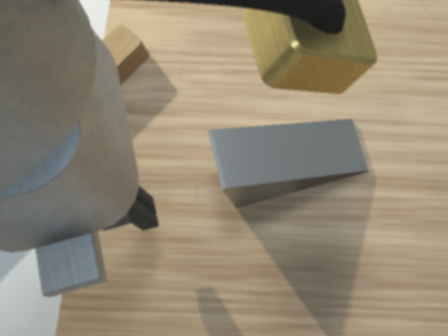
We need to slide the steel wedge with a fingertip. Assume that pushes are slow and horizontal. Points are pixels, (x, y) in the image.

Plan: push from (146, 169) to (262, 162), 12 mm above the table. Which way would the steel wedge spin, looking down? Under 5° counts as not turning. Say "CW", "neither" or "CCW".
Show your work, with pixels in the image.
In the image, it goes mostly right.
The center of mass is at (273, 161).
The push's line passes through the center of mass.
Pushing right, through the center of mass, slides it with almost no turn.
Answer: neither
